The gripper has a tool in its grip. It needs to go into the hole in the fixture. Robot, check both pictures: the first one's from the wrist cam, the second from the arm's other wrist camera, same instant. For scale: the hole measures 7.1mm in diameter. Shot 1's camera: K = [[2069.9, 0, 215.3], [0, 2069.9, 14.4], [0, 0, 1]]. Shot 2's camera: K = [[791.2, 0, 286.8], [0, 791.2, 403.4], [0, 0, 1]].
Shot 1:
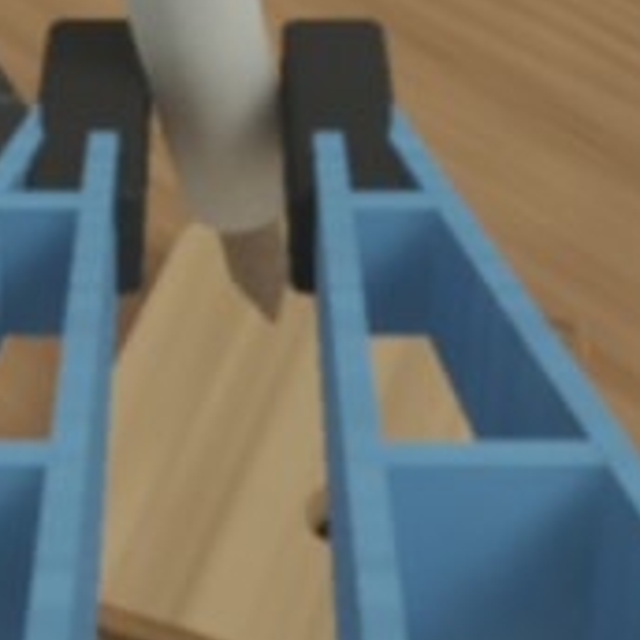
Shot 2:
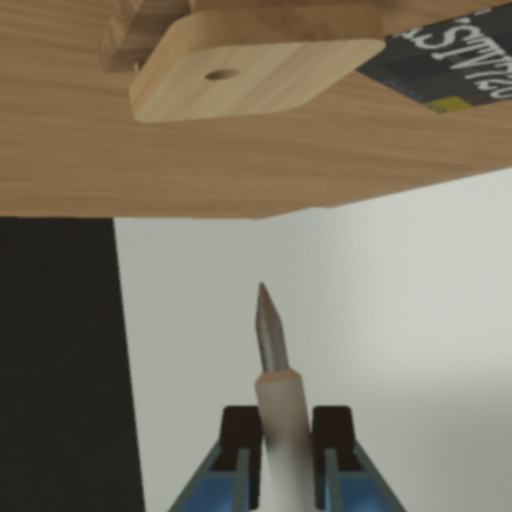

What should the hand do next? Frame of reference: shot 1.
Move the tool 1 mm right and 4 mm farther from the camera. Then push it straight in.
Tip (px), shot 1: (273, 320)
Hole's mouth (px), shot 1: (337, 512)
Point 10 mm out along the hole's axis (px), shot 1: (325, 463)
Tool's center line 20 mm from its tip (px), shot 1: (238, 184)
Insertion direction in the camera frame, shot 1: [0.17, 0.67, 0.72]
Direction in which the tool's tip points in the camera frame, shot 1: [0.17, 0.67, 0.72]
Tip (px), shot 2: (261, 282)
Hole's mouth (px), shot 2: (222, 74)
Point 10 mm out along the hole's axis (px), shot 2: (231, 126)
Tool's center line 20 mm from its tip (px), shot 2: (277, 379)
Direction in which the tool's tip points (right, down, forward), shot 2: [-0.17, -0.98, -0.15]
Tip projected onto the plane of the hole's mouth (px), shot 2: (224, 68)
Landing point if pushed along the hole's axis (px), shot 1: (331, 545)
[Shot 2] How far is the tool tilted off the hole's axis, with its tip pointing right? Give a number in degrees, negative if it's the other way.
0
